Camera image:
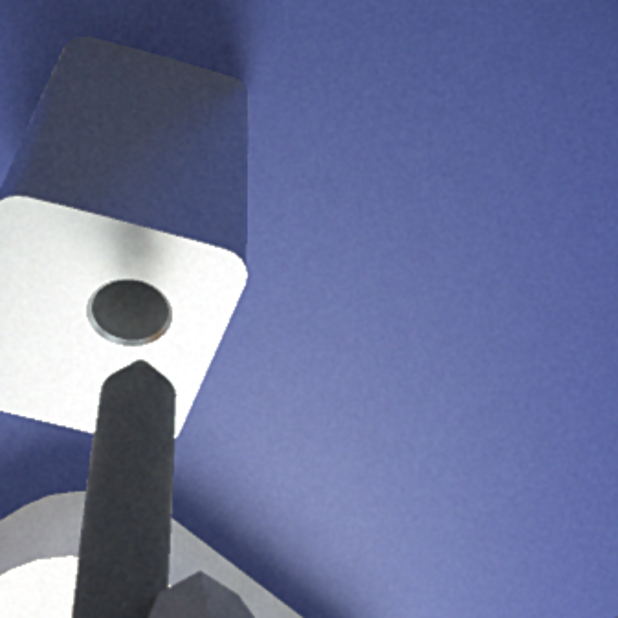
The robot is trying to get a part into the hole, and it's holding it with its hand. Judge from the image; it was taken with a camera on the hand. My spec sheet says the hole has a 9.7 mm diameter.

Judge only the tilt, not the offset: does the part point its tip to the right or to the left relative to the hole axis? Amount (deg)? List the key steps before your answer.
Tip at x=141, y=365
30 mm back along its center line: x=124, y=554
If it were straight, that would be at x=115, y=559
The difference has a component of 7.6 px to the right
At about 9.72 px/mm, that's 7.6 / 9.72 = 0.8 mm
Its rear end leans asin(0.8 / 30) = 2° that way, so its tip points to the left
Answer: left, 2°
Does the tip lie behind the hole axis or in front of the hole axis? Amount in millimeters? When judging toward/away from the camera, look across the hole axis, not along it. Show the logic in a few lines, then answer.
Tip at x=141, y=365, hole at x=129, y=313
Gap along the axis ≈ 4.8 mm
Pushed straight in, it lands at x=144, y=341
Its miss has a component of 25.2 px away from the viewer
Scale that way ≈ 6.06 px/mm
Offset = 25.2 / 6.06 = 4.2 mm
Answer: behind, 4.2 mm
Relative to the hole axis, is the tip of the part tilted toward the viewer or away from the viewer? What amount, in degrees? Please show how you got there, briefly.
If it were straight, the part would be seen about 42° from end-on
It's seen about 40° from end-on
Its rear end leans 42 - 40 = 2° toward the viewer, so its tip points away from the viewer
Answer: away, 2°
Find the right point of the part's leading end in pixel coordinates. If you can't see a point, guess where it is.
x=150, y=367
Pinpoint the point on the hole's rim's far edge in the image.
x=125, y=342
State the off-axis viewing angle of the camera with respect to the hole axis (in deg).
39°
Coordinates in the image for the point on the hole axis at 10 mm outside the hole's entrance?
x=120, y=365
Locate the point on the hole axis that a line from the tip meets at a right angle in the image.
x=125, y=338
